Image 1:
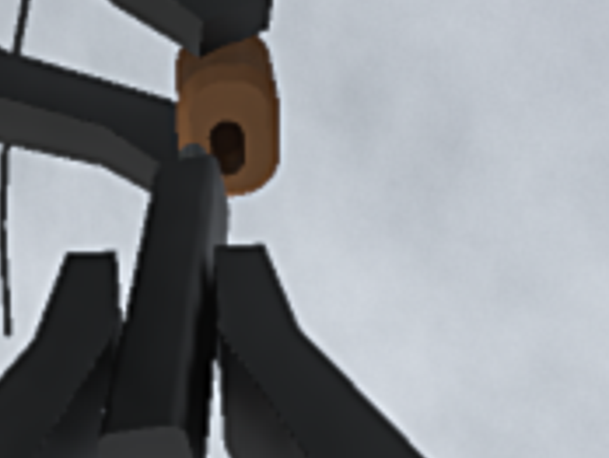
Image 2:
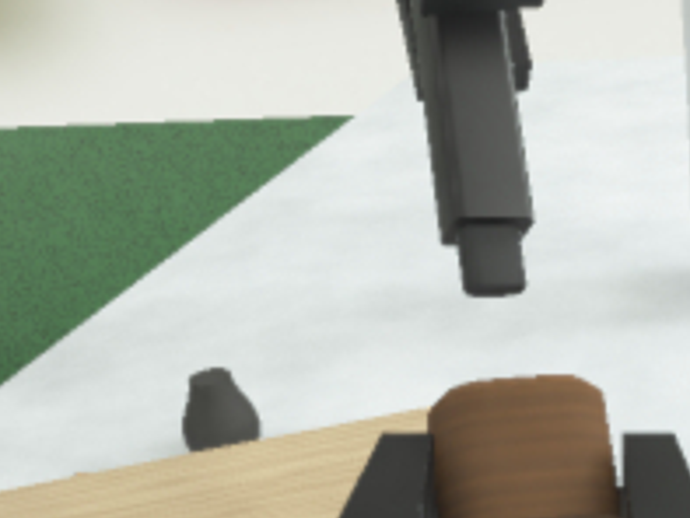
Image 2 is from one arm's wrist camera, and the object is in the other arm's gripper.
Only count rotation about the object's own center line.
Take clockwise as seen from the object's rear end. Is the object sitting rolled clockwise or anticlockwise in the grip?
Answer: Anticlockwise
